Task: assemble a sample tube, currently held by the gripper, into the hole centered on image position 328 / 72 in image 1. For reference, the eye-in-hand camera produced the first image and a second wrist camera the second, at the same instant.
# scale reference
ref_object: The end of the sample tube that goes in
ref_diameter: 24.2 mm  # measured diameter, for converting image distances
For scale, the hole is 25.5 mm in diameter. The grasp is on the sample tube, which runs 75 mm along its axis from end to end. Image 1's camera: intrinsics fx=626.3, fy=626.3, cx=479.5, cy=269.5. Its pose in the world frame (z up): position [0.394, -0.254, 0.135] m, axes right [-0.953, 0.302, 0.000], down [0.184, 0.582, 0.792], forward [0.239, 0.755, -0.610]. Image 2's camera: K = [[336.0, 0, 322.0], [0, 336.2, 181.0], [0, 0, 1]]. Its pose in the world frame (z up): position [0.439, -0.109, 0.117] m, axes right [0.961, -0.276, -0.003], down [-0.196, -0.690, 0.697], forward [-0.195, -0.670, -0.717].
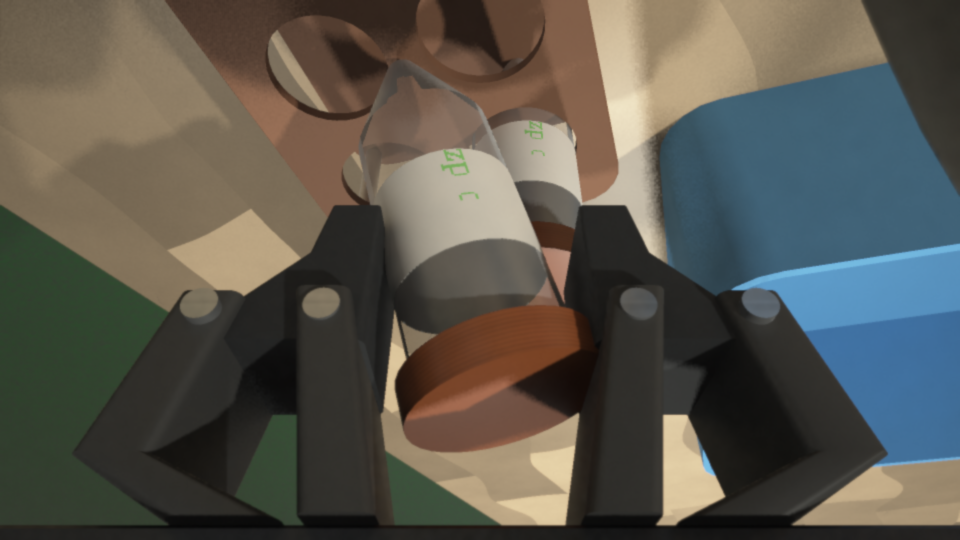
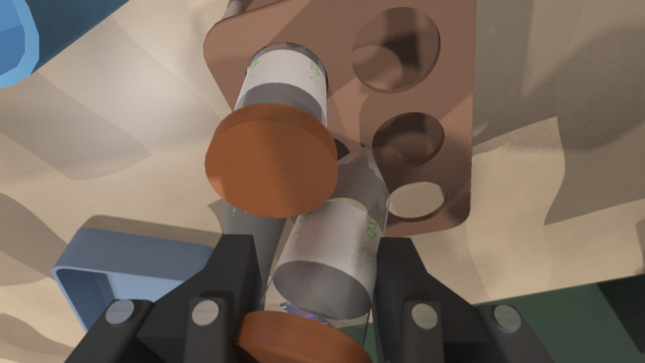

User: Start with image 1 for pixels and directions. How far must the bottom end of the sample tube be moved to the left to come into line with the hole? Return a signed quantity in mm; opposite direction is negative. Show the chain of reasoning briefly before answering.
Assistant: Tip at x=401, y=72, hole at x=328, y=72
Gap along the axis ≈ 3.8 mm
Pushed straight in, it lands at x=403, y=61
Its miss has a component of 71.9 px to the right
Scale that way ≈ 4.96 px/mm
Offset = 71.9 / 4.96 = 14.5 mm
So: +14.5
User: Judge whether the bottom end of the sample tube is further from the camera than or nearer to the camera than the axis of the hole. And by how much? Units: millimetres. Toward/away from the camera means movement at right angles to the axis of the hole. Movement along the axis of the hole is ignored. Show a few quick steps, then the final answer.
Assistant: Image 1: tip at x=401, y=72, hole at x=328, y=72
Image 2: tip at x=363, y=154, hole at x=407, y=142
Let g be the gap along the axis, d the offset away from image 1's camera, and s the offset to the right in image 1
s ≈ 14.5 mm
In image 1 it looks -4.4 mm out along the axis: 0.6 g + 0.8 d - 0.07 s = -4.4
In image 2 it looks -0.7 mm out along the axis: 0.64 g - 0.58 d - 0.5 s = -0.7
Solving: g = 3.8 mm, d = -7.1 mm
So: Nearer, 7.1 mm
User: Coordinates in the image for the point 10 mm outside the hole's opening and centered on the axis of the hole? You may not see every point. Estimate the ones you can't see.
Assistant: x=320, y=102
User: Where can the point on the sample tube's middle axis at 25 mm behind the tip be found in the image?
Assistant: x=428, y=155
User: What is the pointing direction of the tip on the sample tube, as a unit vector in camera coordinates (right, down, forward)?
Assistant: [-0.26, -0.78, 0.57]
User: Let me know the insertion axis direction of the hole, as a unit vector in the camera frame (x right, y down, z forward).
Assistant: [0.00, -0.79, 0.61]
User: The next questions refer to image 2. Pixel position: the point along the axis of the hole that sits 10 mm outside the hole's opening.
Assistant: x=413, y=161
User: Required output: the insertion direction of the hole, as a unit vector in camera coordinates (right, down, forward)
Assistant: [0.00, -0.70, 0.72]
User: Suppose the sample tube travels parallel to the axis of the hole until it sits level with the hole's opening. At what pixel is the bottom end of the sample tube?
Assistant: x=362, y=147
